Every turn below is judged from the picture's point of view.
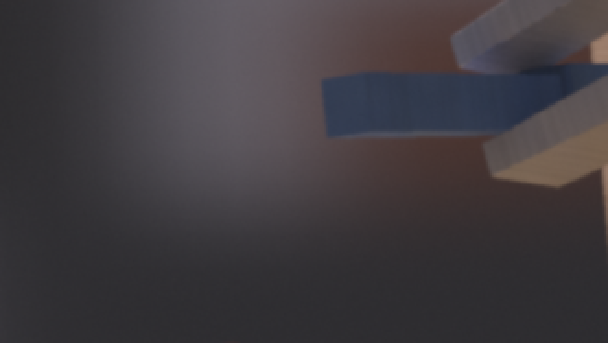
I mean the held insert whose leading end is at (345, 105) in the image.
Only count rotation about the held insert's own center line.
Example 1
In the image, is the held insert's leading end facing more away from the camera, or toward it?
Toward

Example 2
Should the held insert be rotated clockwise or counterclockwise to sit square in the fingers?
Counterclockwise
